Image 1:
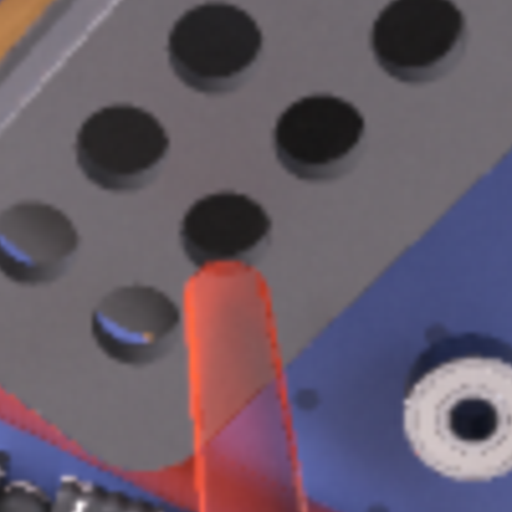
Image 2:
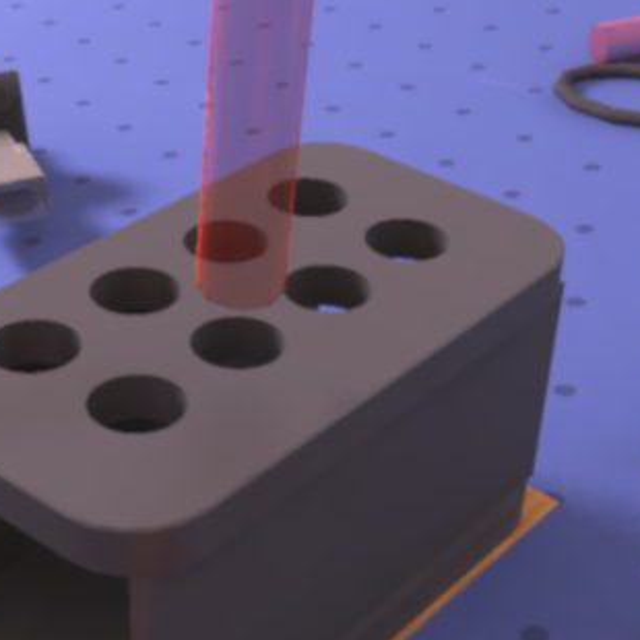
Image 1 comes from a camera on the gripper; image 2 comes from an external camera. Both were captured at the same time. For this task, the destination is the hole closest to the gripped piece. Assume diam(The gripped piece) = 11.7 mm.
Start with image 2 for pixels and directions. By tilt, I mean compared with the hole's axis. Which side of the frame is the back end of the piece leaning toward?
Right

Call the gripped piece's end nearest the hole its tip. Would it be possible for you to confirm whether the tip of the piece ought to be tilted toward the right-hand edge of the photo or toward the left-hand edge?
It ought to be tilted toward the right-hand edge.

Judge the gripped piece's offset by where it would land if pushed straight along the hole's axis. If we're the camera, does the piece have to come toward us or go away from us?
away from us

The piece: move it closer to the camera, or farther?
Farther
